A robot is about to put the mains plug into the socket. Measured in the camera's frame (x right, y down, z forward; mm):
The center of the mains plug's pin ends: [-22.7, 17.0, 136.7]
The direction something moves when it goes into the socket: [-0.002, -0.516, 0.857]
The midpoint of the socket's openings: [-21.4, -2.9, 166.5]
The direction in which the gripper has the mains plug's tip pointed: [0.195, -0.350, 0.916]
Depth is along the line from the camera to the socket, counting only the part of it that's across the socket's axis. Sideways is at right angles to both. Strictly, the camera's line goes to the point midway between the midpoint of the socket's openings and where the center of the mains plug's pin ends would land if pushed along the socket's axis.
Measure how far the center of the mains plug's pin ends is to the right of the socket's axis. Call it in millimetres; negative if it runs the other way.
-1

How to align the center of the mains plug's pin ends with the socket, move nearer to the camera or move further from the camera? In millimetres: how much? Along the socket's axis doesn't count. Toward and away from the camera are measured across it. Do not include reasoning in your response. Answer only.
nearer, 2 mm

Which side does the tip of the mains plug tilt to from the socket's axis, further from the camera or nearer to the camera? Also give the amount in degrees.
further, 7°

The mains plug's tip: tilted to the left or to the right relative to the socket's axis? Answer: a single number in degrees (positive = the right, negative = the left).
13
